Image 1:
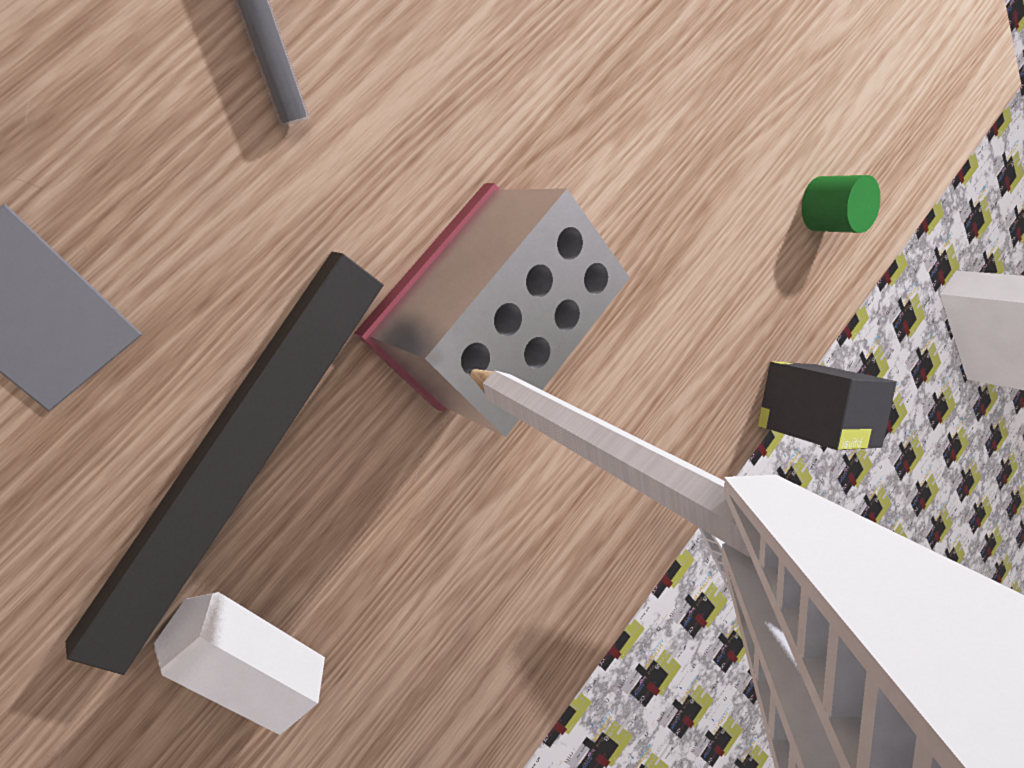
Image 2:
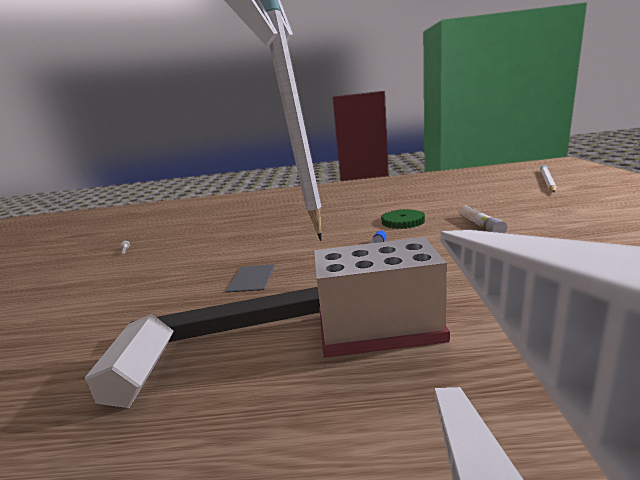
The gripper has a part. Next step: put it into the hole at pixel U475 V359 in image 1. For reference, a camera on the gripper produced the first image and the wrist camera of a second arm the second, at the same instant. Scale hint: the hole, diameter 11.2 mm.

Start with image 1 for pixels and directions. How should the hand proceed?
Tilt the part's tail end 3° up in the image and 6° away from the camera, pivoting on its leading end. Shift the part 4.1 mm up in the image and 7.5 mm away from the camera. Then guide it straight in.
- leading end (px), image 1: (467, 370)
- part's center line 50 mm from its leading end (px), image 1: (546, 413)
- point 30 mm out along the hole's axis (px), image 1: (527, 377)
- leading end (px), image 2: (320, 240)
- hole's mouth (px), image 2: (333, 256)
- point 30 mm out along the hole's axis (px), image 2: (328, 211)
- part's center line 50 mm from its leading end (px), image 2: (304, 163)
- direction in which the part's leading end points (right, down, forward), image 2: [0.20, 0.93, 0.31]
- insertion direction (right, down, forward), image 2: [0.11, 0.92, 0.37]
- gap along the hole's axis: 9.7 mm
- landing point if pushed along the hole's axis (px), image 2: (322, 254)
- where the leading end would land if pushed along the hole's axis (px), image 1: (452, 364)
